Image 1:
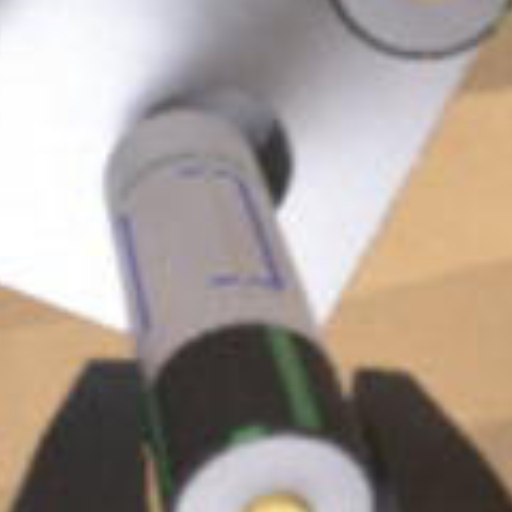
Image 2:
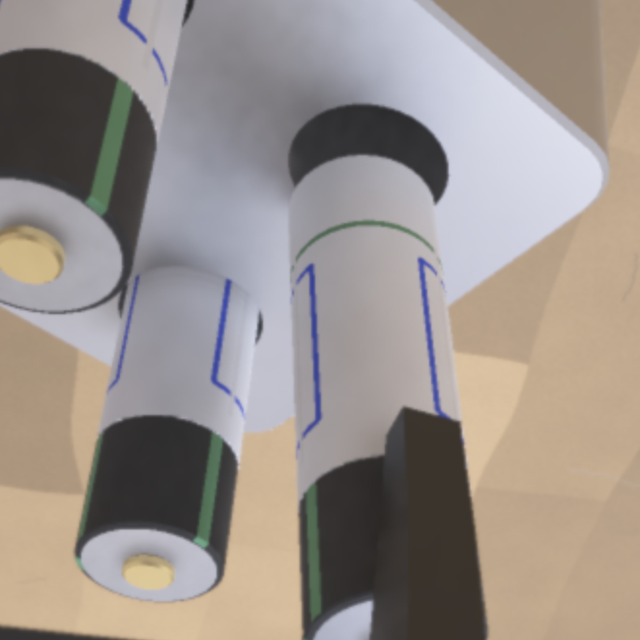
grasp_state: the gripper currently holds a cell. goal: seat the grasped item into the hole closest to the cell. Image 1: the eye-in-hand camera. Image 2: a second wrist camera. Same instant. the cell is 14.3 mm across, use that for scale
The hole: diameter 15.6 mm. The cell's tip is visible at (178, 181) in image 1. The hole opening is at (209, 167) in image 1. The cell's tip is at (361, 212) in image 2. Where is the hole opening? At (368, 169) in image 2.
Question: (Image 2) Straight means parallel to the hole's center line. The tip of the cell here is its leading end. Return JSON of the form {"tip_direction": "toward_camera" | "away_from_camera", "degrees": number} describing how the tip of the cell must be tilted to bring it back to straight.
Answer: {"tip_direction": "toward_camera", "degrees": 3.6}
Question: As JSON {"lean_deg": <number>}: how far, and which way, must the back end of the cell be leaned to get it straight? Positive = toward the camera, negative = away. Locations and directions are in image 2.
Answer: {"lean_deg": -3.6}
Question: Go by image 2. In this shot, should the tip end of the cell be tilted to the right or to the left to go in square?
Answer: It should be tilted to the right.
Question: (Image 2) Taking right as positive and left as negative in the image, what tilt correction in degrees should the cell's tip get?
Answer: 6.1°
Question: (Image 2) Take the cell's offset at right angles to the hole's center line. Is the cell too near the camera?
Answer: No
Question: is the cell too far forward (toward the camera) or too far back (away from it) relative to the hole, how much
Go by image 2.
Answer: too far back, 3.0 mm
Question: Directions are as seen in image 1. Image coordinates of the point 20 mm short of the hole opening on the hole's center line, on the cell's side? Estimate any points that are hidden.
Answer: (225, 252)
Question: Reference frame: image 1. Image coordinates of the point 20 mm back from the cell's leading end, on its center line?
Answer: (210, 289)
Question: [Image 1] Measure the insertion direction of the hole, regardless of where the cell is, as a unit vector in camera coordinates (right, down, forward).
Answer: [0.05, -0.53, 0.85]
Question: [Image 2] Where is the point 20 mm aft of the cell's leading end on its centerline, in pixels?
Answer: (373, 361)
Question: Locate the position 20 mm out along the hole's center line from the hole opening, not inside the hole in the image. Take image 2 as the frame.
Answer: (356, 323)
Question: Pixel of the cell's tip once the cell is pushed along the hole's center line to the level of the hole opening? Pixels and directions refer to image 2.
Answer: (363, 192)
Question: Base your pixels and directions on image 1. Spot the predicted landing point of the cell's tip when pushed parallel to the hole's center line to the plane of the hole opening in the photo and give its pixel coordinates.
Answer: (177, 170)
